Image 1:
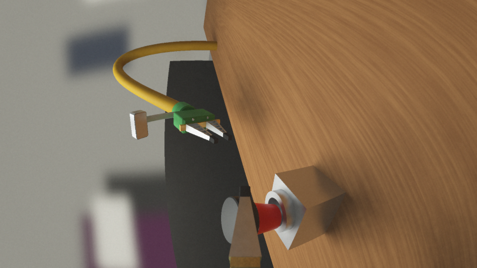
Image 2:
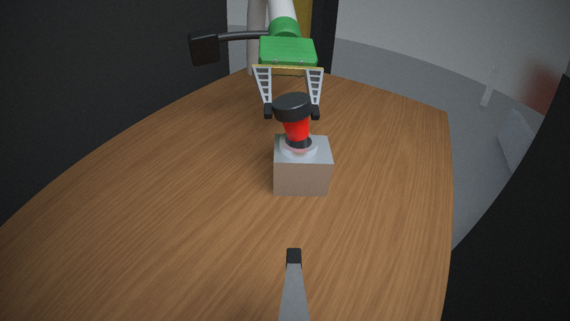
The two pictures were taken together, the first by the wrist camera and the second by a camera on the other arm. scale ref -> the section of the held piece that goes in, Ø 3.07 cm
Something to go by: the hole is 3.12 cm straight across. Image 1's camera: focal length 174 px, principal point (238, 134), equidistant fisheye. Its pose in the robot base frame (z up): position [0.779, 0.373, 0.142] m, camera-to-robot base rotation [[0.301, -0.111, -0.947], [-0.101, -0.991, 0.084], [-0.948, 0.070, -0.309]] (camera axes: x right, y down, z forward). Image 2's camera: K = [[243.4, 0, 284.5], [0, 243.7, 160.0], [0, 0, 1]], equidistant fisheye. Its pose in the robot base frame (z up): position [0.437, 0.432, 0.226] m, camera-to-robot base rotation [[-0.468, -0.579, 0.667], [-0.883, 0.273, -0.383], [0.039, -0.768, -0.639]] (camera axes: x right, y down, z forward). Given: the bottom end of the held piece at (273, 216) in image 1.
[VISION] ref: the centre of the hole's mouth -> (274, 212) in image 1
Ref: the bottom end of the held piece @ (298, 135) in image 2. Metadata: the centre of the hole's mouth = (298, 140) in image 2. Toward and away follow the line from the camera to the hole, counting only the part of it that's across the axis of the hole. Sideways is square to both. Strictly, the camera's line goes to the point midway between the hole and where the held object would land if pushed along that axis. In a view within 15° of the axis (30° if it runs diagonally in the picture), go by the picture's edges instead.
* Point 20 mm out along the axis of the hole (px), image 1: (256, 217)
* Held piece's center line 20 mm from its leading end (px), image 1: (255, 218)
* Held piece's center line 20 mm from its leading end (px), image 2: (295, 120)
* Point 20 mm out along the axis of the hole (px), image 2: (299, 126)
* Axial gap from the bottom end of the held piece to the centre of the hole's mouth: 5 mm
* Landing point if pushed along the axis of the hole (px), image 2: (298, 138)
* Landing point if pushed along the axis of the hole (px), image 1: (277, 215)
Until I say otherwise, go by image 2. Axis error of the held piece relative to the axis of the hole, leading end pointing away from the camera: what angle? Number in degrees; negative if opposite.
0
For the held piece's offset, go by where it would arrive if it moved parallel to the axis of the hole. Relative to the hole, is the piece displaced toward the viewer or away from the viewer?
Away from the viewer
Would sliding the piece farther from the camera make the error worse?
Yes
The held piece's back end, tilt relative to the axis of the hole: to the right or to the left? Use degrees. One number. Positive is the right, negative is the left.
-15
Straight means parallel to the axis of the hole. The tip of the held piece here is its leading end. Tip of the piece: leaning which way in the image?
Right
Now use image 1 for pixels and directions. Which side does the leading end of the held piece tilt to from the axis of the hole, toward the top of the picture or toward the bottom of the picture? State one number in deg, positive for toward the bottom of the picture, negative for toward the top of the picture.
7
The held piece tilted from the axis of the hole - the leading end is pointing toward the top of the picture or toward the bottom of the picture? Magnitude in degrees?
7 deg down
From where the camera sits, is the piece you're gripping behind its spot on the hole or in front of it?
In front
